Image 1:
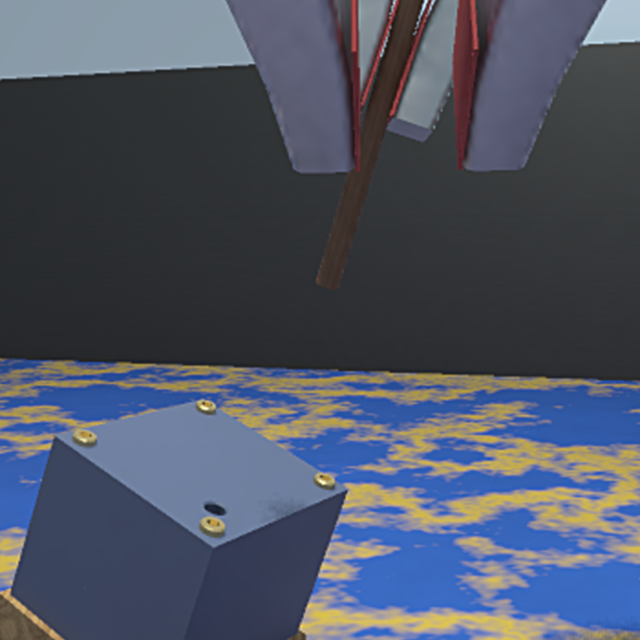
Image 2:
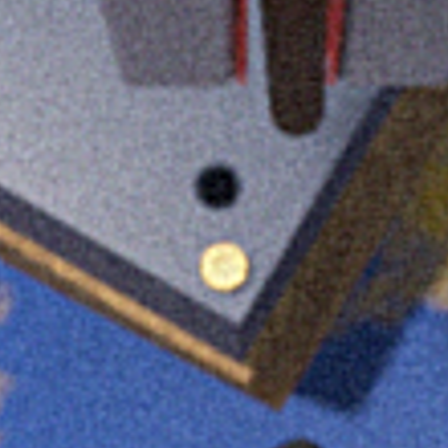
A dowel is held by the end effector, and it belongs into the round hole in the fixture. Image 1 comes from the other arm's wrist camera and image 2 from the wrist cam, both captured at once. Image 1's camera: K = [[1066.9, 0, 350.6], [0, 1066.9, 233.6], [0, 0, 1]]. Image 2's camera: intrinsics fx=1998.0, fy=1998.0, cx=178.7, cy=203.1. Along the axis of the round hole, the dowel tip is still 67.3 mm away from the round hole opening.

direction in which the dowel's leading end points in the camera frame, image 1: [-0.28, 0.94, 0.22]

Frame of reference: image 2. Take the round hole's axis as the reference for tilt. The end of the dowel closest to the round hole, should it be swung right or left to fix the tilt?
It should be swung left.

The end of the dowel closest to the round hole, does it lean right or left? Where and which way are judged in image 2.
It leans right.

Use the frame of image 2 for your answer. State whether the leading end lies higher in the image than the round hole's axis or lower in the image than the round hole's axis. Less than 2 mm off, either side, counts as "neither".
lower

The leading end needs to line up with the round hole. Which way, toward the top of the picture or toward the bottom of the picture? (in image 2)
up
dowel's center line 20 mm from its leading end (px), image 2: [295, 59]
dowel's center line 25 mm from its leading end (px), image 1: [356, 185]
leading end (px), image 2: [296, 110]
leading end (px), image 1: [327, 284]
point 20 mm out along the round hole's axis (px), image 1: [238, 439]
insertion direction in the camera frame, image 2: [0.03, 0.19, 0.98]
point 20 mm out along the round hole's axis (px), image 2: [216, 154]
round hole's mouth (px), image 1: [215, 507]
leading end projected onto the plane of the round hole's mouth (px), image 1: [245, 529]
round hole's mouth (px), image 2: [218, 186]
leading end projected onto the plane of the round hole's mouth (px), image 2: [284, 228]
